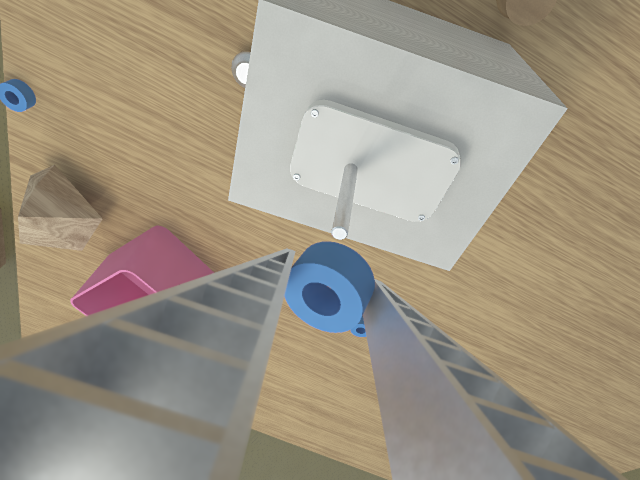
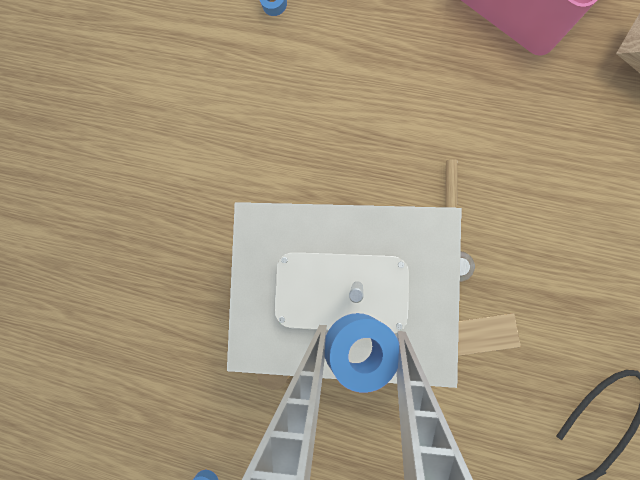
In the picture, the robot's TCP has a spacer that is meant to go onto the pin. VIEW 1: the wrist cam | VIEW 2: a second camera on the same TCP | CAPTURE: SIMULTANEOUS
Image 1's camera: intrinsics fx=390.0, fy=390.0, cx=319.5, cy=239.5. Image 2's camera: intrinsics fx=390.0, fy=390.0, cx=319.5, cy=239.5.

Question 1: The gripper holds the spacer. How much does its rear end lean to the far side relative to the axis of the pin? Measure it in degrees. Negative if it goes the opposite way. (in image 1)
-4
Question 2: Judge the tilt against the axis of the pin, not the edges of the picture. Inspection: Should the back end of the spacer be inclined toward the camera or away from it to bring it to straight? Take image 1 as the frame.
The back end should be inclined 4° away from the camera.
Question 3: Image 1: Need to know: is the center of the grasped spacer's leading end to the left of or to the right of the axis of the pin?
Right
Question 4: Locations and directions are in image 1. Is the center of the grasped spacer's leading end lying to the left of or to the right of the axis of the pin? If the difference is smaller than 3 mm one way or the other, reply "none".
none
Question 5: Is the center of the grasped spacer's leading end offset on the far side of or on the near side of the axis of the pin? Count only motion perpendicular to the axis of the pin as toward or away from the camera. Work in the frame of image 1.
Near side
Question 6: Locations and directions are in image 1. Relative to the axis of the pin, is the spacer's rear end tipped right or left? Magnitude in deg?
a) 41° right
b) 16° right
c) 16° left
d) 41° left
c
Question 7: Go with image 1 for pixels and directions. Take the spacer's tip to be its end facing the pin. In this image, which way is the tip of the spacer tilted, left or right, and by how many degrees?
Right, 16 degrees
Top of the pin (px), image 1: (339, 233)
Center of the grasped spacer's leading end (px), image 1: (336, 275)
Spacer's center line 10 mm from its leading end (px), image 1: (324, 293)
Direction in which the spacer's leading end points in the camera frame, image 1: [0.40, -0.51, 0.76]
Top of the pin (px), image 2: (356, 295)
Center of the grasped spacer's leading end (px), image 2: (356, 346)
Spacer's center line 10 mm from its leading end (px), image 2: (363, 353)
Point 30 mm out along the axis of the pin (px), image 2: (355, 302)
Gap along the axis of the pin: 41.9 mm
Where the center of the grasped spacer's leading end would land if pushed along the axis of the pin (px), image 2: (357, 327)
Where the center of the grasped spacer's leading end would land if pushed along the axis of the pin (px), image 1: (348, 204)
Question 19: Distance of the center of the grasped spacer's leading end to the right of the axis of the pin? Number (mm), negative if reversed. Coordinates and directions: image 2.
0.7
